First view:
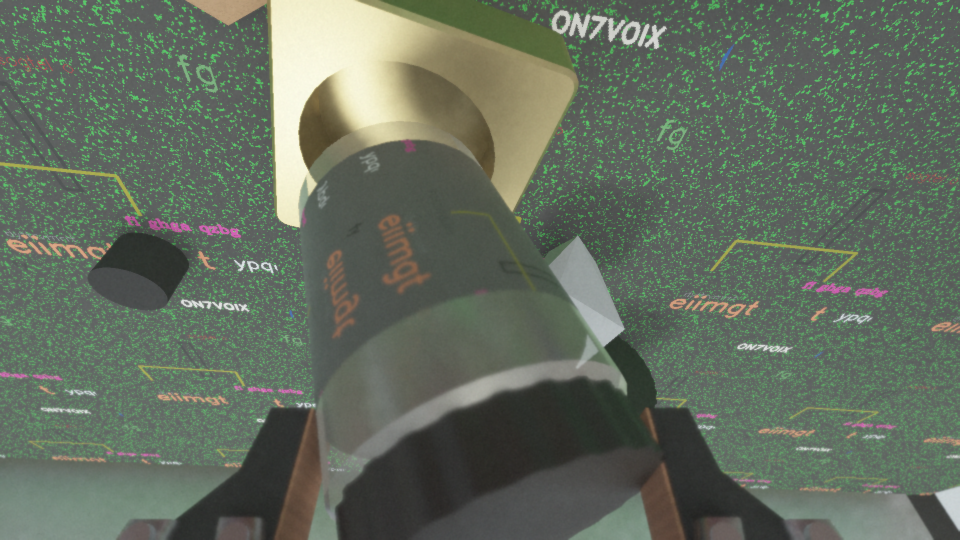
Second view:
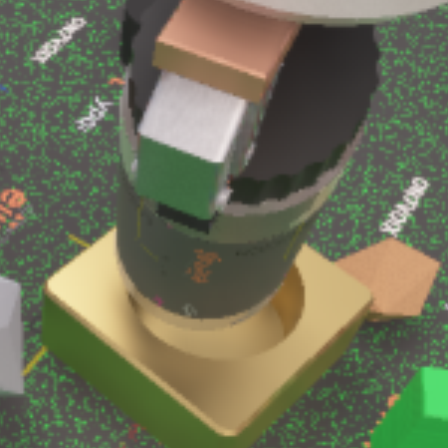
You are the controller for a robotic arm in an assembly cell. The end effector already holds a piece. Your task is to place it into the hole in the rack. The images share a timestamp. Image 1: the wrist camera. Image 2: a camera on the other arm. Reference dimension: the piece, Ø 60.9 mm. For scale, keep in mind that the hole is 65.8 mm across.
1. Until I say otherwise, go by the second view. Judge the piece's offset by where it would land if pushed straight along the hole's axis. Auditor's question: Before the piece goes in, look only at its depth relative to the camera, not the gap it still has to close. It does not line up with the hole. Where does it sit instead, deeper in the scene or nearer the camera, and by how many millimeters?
Deeper in the scene, 1.3 mm

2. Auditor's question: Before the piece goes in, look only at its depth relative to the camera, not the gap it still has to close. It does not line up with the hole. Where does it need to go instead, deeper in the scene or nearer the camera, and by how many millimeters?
Nearer the camera, 1.3 mm

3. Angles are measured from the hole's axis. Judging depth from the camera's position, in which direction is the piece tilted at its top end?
Toward the camera's position
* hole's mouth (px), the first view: (399, 159)
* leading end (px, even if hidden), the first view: (396, 206)
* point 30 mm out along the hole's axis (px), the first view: (385, 218)
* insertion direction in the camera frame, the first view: [0.00, -0.74, 0.67]
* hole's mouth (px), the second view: (215, 285)
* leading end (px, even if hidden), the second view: (202, 247)
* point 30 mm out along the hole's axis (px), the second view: (235, 223)
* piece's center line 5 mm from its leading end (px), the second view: (203, 241)
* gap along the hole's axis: 14.5 mm
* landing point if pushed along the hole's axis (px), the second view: (193, 276)
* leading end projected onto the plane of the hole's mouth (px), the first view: (402, 179)

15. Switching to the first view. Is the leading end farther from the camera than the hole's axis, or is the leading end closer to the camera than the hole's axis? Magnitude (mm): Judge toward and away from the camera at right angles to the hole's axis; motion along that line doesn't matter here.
farther, 8.1 mm
